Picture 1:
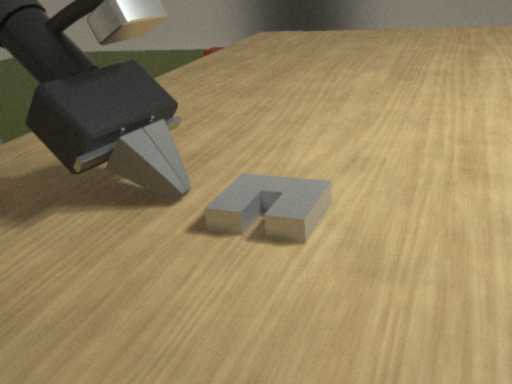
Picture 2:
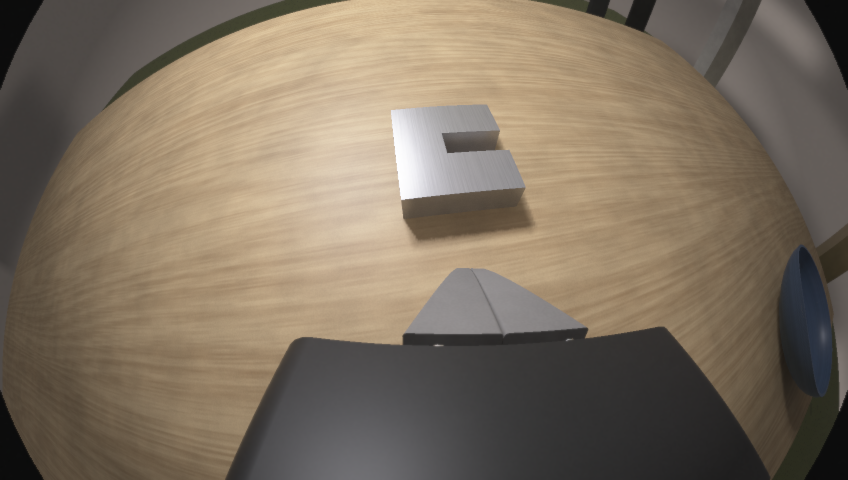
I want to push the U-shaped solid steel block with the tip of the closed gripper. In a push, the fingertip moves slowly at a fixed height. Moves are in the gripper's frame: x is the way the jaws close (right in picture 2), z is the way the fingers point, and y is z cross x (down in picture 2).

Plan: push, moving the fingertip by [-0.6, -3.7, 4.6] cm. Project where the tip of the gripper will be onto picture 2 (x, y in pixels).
[452, 179]

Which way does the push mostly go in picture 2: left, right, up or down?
up

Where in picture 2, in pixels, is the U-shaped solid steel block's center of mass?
[447, 153]

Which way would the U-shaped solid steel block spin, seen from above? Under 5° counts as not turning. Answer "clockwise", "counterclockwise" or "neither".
neither
